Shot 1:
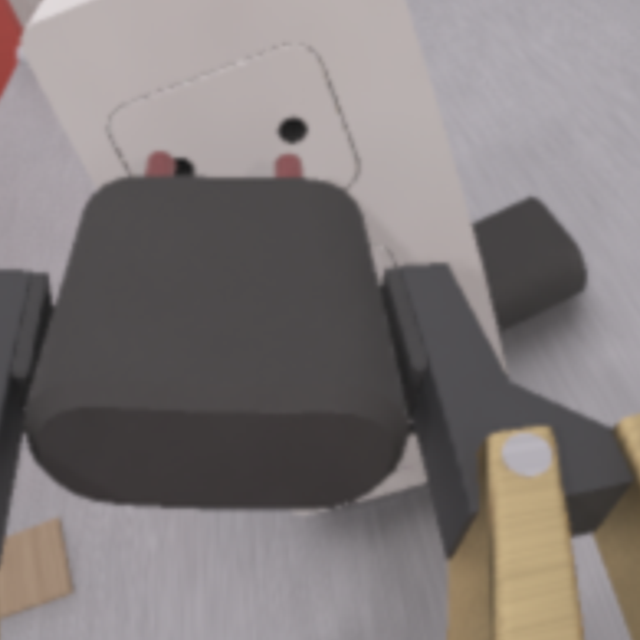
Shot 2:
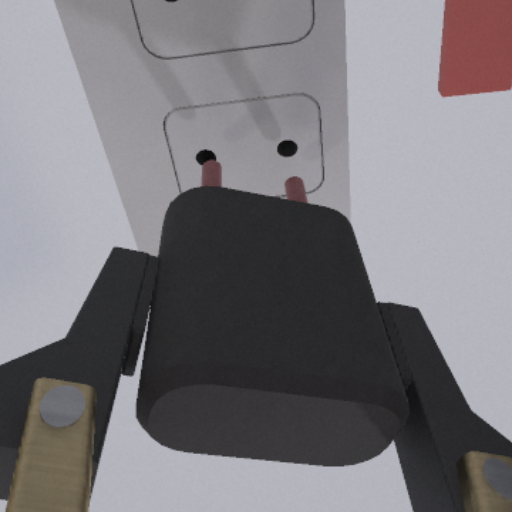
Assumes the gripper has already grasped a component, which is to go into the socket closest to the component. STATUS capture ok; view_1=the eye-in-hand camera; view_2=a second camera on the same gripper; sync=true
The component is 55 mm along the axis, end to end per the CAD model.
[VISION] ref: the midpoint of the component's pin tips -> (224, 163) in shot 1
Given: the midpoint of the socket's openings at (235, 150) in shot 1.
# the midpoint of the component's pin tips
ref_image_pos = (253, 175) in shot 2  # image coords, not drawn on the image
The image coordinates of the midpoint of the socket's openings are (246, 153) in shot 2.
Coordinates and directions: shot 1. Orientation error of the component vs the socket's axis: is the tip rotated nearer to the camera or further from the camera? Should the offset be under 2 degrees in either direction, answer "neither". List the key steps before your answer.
Tip at (224, 163)
50 mm back along its center line: (216, 426)
If it were straight, that would be at (228, 424)
The difference has a component of 2.3 px further from the camera
At about 6.34 px/mm, that's 2.3 / 6.34 = 0.4 mm
Its back end leans asin(0.4 / 50) = 0° that way
Answer: neither

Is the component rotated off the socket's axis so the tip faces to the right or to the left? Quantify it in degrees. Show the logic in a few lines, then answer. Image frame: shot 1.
Tip at (224, 163)
50 mm back along its center line: (216, 426)
If it were straight, that would be at (228, 424)
The difference has a component of 12.0 px to the left
At about 10.33 px/mm, that's 12.0 / 10.33 = 1.2 mm
Its back end leans asin(1.2 / 50) = 1° that way, so its tip points to the right
Answer: 1 degree right

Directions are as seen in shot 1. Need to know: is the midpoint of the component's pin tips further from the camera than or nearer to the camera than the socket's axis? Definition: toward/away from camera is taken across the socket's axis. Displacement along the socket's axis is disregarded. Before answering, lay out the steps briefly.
Shot 1: tip at (224, 163), socket at (235, 150)
Shot 2: tip at (253, 175), socket at (246, 153)
Let g be the gap along the axis, d the offset away from shot 1's camera, and s the offset to the right in shot 1
s ≈ -1.8 mm
In shot 1 it looks 1.8 mm out along the axis: 0.5 g + 0.86 d + 0.01 s = 1.8
In shot 2 it looks 4.9 mm out along the axis: 0.57 g - 0.8 d - 0.2 s = 4.9
Solving: g = 6.0 mm, d = -1.4 mm
Answer: Nearer

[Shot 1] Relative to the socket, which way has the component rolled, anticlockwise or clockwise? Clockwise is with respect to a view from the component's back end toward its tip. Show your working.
Across its tip, its midline runs from (147, 161) to (301, 164)
Matched to the socket, that would run from (154, 186) to (297, 138)
So it's rolled about 23° clockwise
Answer: Clockwise

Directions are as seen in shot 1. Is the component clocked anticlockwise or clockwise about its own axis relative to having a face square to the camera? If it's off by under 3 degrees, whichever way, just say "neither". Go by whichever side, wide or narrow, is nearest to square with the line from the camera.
neither
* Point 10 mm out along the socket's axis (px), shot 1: (237, 185)
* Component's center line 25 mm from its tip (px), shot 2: (260, 258)
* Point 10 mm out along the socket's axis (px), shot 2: (247, 179)
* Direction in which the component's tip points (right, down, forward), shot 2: [-0.03, -0.52, 0.85]
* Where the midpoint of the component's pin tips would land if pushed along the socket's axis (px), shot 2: (252, 159)
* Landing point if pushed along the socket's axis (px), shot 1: (224, 143)
